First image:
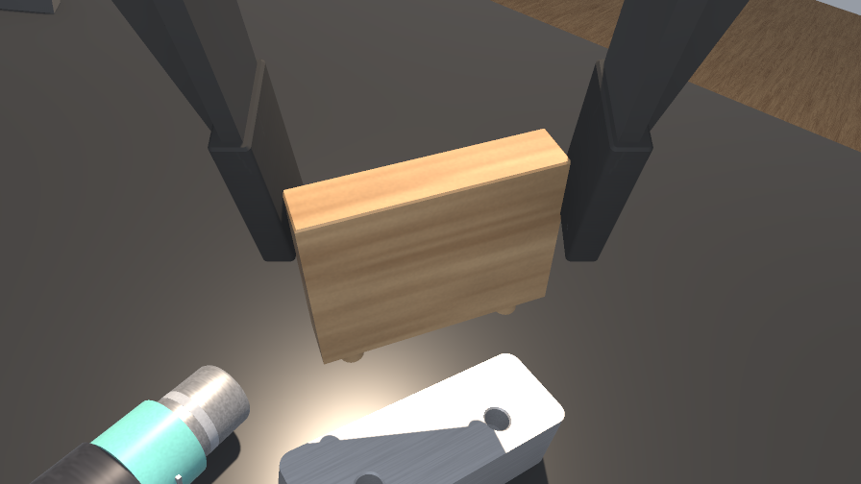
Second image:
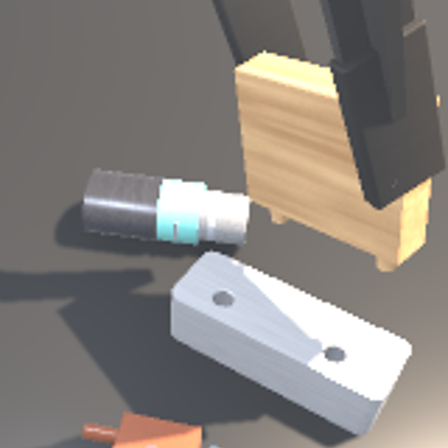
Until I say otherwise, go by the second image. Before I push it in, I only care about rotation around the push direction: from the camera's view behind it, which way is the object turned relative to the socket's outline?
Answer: Clockwise
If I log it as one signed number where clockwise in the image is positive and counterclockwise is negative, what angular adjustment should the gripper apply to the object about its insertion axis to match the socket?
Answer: -14°
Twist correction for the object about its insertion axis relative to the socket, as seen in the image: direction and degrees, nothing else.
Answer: counterclockwise 14°
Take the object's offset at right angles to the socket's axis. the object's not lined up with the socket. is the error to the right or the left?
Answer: to the right
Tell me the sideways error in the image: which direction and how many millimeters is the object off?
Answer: Right, 10.0 mm
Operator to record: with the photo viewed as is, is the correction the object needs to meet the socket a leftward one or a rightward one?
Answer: Leftward
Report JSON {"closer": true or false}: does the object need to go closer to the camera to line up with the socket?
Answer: {"closer": true}
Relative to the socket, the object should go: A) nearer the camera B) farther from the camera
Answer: A
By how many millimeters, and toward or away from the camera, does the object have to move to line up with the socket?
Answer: 16.5 mm toward the camera.
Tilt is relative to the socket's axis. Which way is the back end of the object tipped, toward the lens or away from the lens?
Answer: Away from the lens
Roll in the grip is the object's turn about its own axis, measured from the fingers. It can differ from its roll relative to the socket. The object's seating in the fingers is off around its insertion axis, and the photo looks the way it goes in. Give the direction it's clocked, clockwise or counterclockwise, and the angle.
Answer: counterclockwise, 21°
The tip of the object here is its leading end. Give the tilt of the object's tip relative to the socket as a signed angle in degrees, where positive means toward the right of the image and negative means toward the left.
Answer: +12°
